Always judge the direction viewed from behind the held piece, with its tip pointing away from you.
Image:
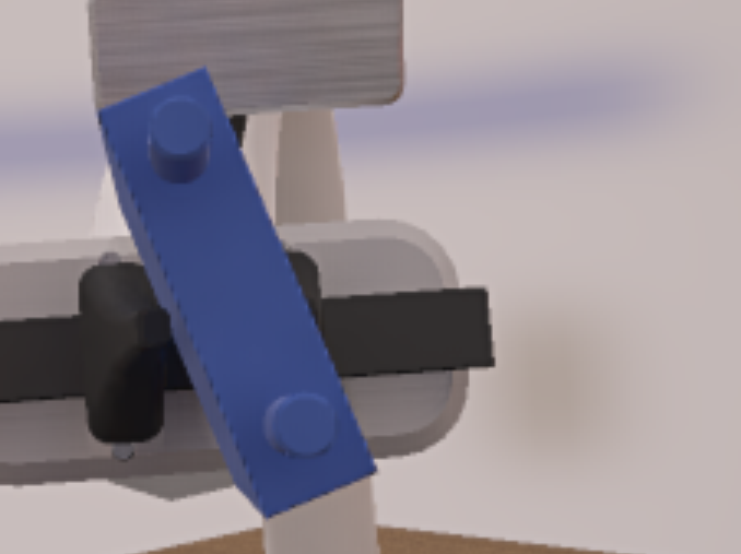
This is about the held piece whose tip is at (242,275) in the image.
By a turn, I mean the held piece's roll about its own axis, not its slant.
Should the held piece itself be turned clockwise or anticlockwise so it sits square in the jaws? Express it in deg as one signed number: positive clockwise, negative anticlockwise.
-18
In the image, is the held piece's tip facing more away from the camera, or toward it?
toward
